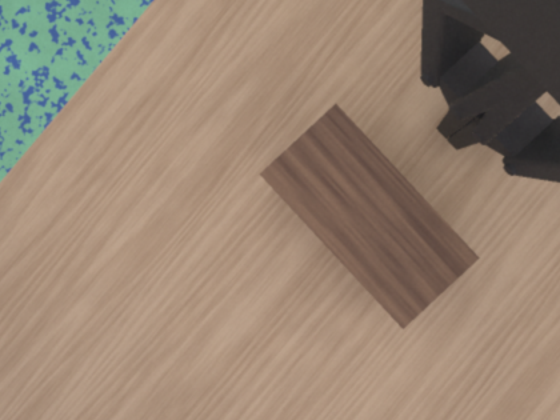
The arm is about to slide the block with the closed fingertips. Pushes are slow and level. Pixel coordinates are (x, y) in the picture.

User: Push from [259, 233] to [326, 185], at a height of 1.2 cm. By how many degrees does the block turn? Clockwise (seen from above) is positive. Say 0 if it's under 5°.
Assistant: 24
